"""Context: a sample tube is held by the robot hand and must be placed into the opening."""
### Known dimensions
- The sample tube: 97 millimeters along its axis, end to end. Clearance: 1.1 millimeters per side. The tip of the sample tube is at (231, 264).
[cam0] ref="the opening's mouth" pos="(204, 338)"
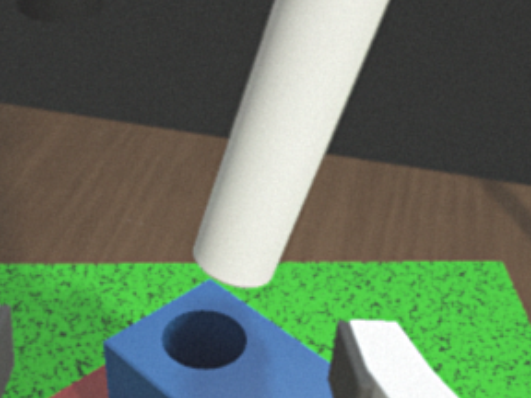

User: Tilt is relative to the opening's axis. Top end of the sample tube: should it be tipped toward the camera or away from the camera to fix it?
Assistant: toward
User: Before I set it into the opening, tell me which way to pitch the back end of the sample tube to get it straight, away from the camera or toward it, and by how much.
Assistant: Toward the camera by 7°
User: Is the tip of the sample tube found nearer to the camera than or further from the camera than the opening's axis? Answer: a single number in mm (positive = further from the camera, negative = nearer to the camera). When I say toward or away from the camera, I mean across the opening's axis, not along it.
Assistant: 1.6
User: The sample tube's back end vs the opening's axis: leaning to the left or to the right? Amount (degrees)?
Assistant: 15° right
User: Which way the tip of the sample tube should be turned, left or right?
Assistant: It should be turned to the right.
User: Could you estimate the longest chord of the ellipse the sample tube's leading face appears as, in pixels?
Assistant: 75
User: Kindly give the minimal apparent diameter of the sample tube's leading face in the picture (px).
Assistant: 39
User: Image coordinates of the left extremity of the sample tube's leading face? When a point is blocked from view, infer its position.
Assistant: (195, 255)
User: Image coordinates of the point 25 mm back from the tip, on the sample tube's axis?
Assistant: (269, 163)
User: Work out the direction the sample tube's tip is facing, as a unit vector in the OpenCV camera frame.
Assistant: [-0.26, 0.71, 0.65]
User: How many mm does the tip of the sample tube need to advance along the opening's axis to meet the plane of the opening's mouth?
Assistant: 21.6 mm
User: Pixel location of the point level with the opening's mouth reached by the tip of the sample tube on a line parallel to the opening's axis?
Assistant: (227, 335)
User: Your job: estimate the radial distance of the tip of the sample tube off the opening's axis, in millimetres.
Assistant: 5.7
